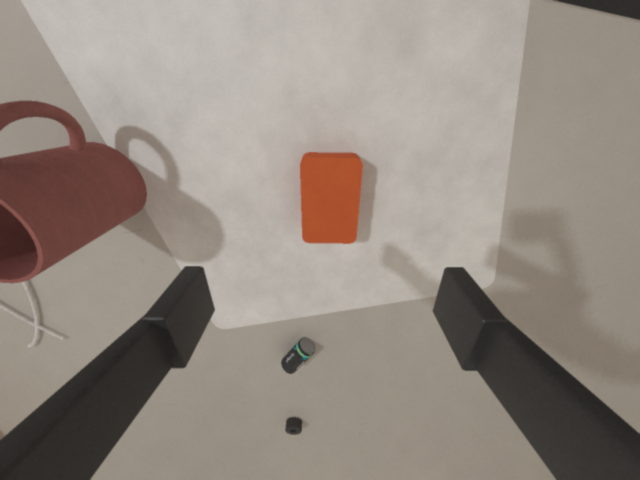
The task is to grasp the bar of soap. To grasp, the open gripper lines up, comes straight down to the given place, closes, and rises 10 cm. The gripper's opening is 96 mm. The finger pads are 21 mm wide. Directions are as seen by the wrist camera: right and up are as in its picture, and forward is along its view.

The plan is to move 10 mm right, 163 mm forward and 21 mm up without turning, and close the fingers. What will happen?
It's held firmly, and lifts cleanly.

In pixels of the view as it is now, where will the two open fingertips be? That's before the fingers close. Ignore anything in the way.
(285, 240) and (376, 240)

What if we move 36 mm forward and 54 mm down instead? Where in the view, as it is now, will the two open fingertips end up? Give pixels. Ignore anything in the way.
(237, 372) and (408, 374)
